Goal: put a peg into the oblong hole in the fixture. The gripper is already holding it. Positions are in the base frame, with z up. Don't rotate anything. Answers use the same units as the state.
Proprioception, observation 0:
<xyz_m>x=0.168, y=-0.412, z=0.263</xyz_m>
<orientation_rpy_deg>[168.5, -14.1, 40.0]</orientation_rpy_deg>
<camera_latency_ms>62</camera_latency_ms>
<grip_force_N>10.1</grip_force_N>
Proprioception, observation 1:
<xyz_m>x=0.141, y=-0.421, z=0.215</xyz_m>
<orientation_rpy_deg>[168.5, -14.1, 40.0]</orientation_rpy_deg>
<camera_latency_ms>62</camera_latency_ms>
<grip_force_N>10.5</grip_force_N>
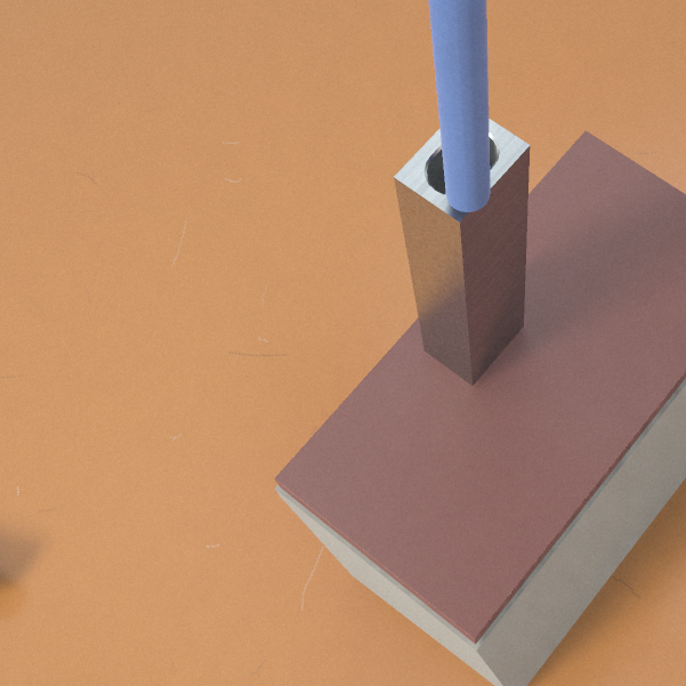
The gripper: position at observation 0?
x=0.168, y=-0.412, z=0.263
